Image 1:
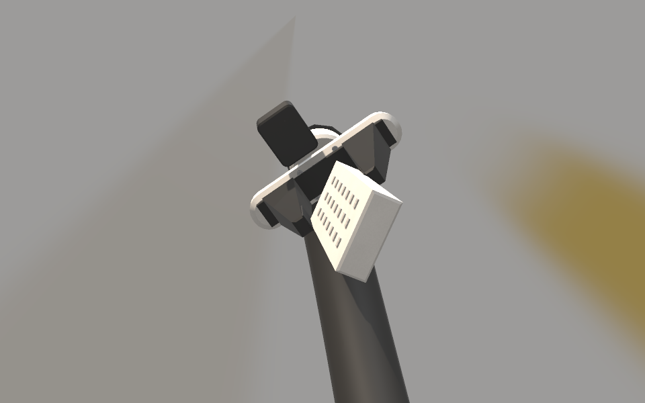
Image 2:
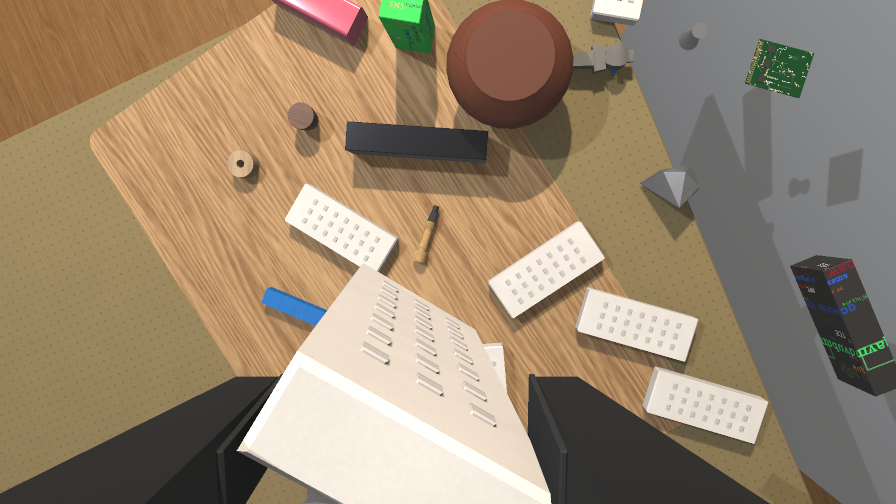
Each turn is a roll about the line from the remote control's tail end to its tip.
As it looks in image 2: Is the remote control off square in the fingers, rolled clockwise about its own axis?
yes
